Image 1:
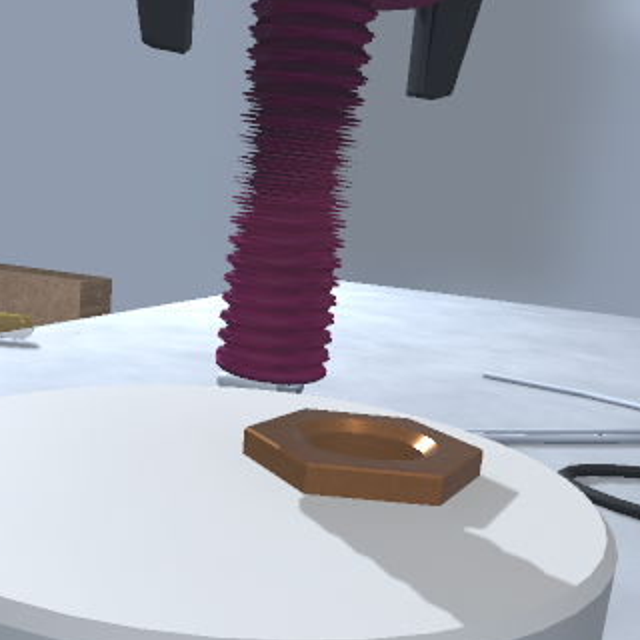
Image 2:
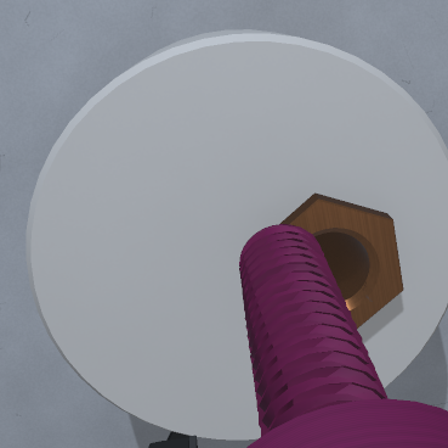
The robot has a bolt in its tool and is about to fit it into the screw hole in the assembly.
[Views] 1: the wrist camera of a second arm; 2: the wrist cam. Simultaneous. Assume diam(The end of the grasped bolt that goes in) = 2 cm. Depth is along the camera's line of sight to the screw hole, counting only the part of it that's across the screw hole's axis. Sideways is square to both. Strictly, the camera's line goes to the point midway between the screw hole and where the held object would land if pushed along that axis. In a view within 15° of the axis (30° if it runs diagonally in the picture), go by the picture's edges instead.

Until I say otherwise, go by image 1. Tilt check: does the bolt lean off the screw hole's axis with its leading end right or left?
left
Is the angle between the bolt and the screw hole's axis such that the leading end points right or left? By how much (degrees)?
left, 1.6°
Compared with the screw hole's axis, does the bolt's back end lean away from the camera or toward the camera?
toward
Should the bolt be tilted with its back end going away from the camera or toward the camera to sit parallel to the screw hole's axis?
away
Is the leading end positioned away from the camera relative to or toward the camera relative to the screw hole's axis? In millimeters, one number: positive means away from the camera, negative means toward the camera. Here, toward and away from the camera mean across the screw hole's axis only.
+3
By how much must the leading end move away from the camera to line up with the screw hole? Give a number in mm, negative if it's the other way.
-3
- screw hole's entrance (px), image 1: (365, 437)
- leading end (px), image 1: (270, 369)
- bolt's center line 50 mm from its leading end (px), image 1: (308, 62)
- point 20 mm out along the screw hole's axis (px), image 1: (379, 322)
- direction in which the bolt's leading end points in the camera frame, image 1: [-0.13, 0.96, 0.26]
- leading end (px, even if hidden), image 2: (280, 260)
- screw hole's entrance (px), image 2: (332, 272)
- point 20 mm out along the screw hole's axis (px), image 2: (354, 315)
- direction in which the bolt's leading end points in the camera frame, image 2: [-0.11, -0.32, 0.94]
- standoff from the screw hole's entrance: 10 mm
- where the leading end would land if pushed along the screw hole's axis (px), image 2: (274, 243)
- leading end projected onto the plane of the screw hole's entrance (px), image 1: (265, 422)
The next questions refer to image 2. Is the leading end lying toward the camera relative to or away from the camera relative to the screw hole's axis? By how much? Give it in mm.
toward, 14 mm
